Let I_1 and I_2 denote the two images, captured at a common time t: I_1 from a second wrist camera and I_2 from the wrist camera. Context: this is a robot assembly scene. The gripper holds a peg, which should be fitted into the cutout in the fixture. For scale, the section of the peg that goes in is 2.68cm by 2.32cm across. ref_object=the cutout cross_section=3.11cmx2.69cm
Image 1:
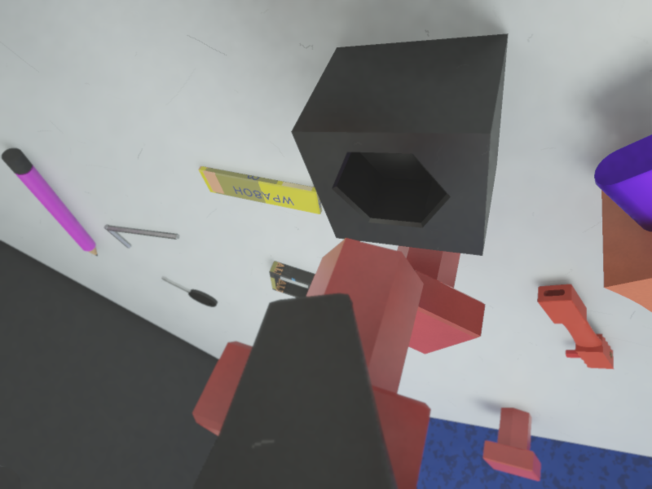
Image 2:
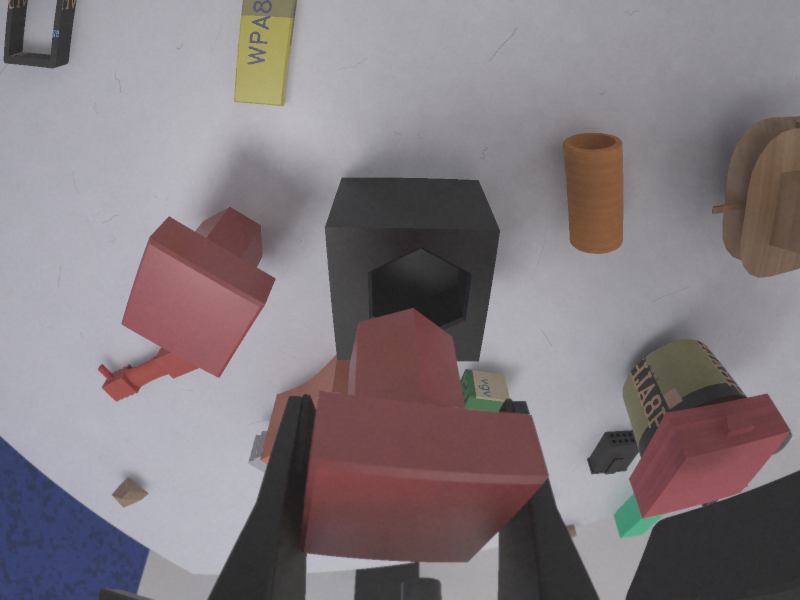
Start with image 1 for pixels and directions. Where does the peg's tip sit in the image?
(371, 270)

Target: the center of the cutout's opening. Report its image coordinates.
(387, 192)

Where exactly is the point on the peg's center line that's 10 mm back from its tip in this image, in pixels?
(360, 304)

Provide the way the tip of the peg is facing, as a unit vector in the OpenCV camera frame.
[0.32, -0.79, 0.52]

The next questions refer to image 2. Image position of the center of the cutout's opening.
(418, 297)

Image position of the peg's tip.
(400, 349)

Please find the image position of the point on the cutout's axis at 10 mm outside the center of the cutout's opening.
(419, 319)

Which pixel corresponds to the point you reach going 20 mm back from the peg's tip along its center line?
(403, 412)

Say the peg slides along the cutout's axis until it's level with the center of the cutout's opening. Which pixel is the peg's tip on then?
(400, 298)

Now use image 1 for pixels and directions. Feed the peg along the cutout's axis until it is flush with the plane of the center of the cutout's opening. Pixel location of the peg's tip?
(391, 205)

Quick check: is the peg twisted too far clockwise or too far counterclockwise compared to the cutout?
clockwise

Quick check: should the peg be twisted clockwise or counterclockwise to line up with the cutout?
counterclockwise

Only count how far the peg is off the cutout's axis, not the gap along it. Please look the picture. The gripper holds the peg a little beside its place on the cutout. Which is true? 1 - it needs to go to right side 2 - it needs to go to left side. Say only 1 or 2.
2

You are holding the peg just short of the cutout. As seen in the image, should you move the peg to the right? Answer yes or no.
No

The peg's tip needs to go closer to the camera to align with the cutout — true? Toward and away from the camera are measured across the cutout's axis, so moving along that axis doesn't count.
yes

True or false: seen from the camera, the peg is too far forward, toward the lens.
False

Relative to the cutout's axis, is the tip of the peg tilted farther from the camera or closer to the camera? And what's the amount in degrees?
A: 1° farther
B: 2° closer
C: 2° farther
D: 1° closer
C

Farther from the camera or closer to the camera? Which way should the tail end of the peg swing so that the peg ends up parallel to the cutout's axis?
farther
